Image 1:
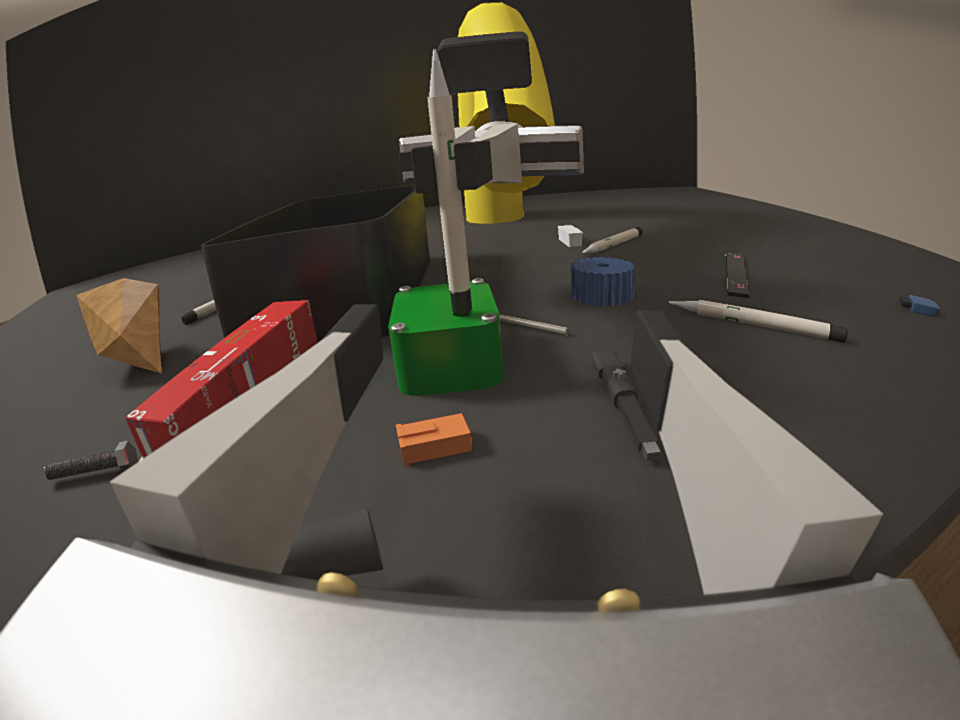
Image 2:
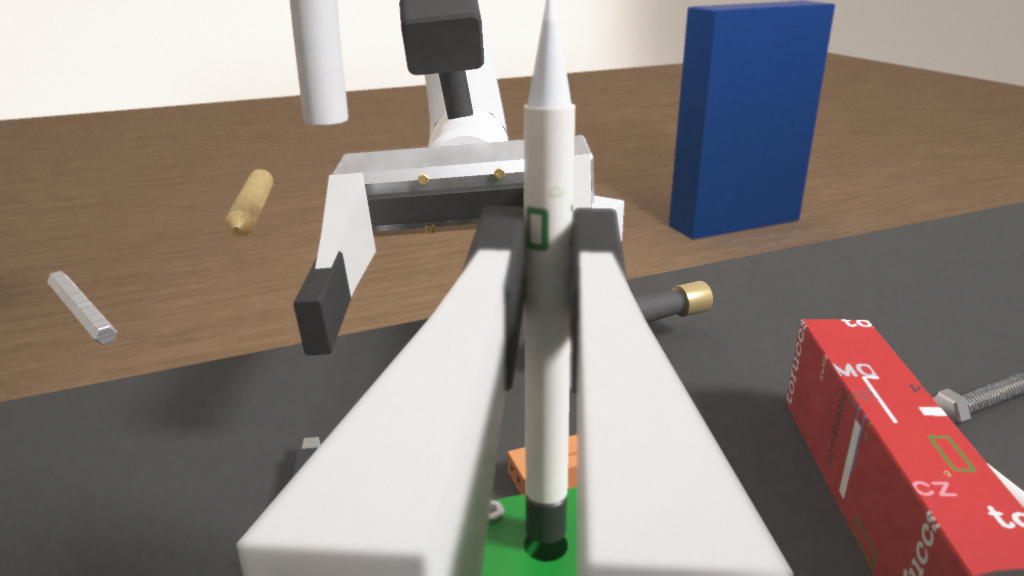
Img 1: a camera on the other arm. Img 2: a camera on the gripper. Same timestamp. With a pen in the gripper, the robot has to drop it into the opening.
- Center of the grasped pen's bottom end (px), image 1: [462, 311]
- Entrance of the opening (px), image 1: [463, 312]
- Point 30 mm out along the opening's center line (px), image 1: [457, 252]
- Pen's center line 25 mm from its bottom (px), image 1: [457, 261]
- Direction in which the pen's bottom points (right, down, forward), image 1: [0.08, 0.86, 0.51]
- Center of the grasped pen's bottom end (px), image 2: [545, 532]
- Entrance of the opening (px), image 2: [545, 544]
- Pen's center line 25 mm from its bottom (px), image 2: [546, 442]
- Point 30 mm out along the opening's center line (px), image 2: [547, 442]
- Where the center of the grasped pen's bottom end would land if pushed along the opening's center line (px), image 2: [545, 538]
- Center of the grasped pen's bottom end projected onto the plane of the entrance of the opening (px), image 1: [462, 314]
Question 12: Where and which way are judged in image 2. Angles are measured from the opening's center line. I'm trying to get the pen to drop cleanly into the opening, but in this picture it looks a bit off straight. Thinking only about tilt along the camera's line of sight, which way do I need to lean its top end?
Toward the camera
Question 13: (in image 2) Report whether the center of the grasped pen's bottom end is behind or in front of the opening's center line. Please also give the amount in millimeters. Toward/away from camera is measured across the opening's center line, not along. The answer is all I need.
Behind, 2.0 mm
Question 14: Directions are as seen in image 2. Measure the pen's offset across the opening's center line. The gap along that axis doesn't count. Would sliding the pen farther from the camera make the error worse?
Yes
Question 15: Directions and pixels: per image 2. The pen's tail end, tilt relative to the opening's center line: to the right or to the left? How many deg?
0°
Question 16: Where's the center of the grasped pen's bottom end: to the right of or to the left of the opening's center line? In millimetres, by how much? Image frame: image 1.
Left, 0.4 mm
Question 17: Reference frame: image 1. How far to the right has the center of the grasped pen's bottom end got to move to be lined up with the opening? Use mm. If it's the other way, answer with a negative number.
0.4
